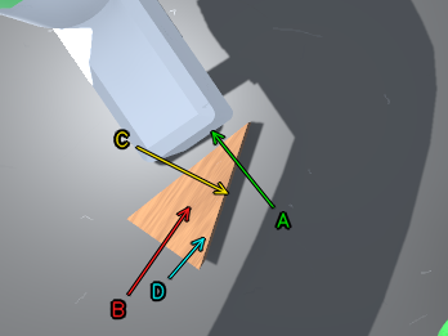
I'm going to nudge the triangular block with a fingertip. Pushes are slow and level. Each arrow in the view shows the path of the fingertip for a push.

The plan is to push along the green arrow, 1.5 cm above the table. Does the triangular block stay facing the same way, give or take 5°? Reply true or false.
false
